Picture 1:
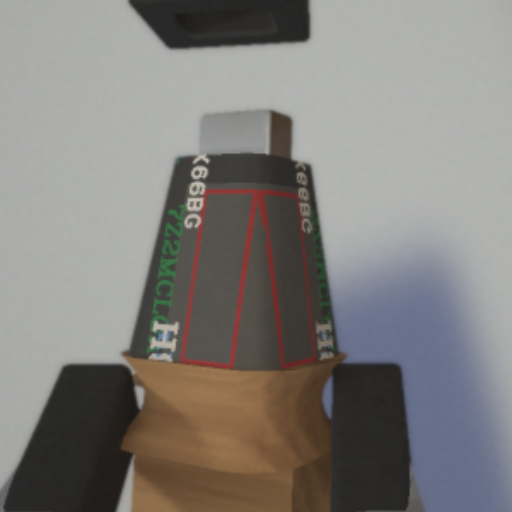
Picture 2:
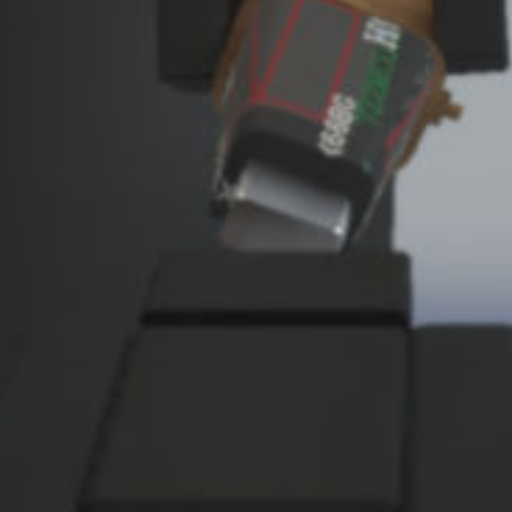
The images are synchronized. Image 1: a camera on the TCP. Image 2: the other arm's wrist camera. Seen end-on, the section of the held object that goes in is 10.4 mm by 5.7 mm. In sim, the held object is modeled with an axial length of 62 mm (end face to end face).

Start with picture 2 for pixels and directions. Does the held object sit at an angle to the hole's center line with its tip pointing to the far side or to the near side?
near side
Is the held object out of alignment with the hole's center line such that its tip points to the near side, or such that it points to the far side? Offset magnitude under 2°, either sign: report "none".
near side
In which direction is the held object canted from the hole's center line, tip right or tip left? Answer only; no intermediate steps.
left
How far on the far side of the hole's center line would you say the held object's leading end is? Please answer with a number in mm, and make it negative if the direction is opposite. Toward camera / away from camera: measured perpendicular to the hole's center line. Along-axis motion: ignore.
2
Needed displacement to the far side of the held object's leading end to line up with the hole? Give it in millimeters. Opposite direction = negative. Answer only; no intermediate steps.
-2
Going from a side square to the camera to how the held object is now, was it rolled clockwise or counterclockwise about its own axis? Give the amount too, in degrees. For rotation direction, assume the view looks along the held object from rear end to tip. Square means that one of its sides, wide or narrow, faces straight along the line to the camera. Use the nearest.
4.0° counterclockwise
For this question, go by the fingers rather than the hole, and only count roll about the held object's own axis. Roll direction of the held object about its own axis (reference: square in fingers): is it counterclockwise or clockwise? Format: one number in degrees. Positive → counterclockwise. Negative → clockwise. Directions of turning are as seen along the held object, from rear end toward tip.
27.3
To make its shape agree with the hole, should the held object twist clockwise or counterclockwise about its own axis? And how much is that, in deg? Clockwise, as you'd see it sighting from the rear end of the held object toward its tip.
21.9° clockwise
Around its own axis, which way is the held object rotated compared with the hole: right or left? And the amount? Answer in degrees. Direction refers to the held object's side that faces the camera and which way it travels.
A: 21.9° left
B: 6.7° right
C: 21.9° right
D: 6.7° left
C
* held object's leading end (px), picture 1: [246, 115]
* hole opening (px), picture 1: [225, 24]
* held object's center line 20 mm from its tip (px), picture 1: [239, 283]
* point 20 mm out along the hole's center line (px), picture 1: [223, 186]
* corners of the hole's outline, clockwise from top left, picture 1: [170, 15], [265, 10], [275, 32], [187, 37]
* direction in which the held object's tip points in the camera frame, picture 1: [0.03, -1.00, 0.09]
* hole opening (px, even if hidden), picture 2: [291, 316]
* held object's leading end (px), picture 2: [280, 237]
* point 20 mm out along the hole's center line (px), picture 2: [315, 161]
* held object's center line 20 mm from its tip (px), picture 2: [316, 122]
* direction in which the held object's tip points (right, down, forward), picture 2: [-0.06, 0.45, -0.89]
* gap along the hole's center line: 11 mm
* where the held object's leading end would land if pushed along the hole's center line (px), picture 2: [262, 331]
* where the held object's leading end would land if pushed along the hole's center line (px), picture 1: [247, 28]
